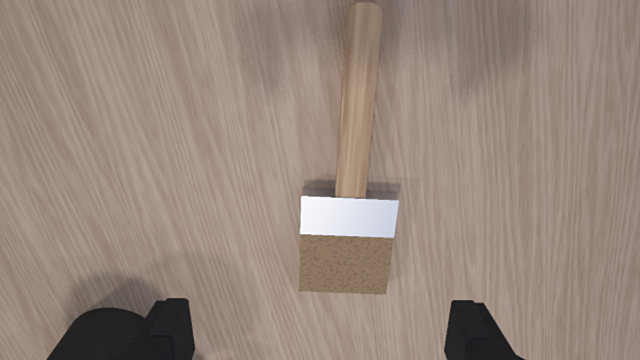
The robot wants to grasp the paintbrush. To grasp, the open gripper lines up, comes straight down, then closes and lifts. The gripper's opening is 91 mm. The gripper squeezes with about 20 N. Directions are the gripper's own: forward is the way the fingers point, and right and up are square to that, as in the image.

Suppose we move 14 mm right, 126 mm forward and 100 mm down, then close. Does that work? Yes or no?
No
